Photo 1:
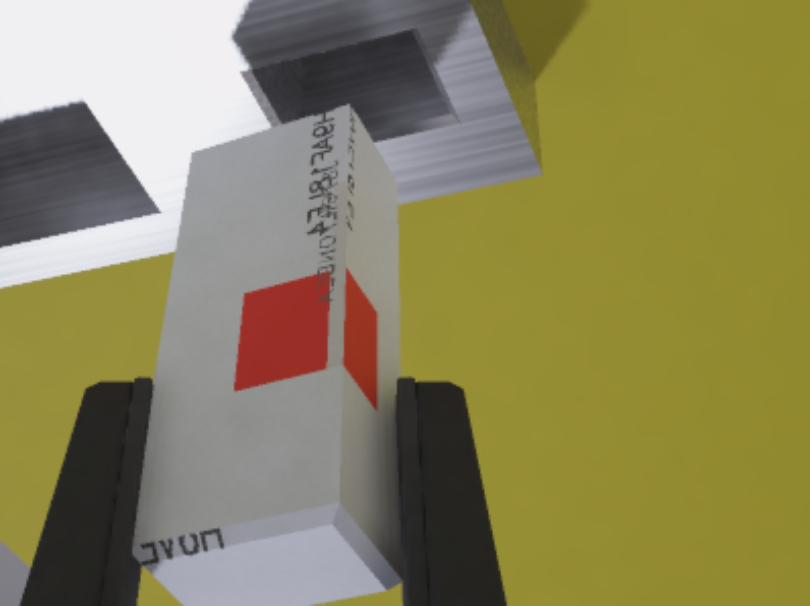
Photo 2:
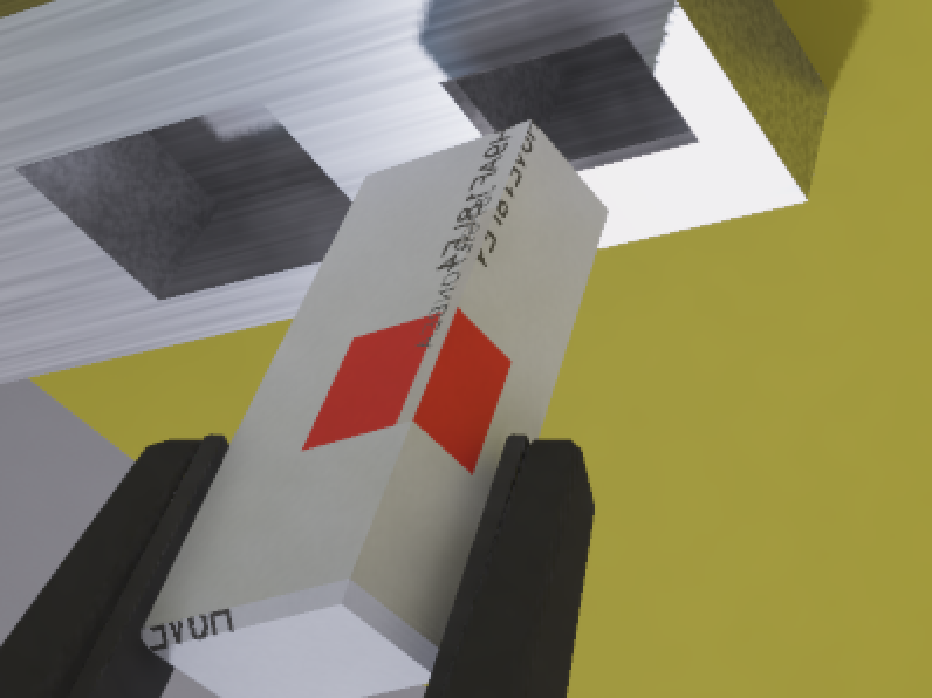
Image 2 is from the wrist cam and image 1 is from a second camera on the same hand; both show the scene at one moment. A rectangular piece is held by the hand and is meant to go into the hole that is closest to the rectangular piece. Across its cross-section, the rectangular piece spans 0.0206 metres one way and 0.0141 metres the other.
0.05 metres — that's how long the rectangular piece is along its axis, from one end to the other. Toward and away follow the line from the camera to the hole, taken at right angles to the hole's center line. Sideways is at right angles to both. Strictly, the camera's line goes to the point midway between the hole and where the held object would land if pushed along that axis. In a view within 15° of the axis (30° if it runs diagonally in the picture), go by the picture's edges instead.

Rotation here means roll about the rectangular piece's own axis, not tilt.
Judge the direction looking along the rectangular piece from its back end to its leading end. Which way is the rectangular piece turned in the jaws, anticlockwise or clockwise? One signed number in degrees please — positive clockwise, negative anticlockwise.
-24
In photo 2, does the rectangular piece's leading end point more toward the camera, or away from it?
Away
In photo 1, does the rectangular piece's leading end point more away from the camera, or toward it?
Away
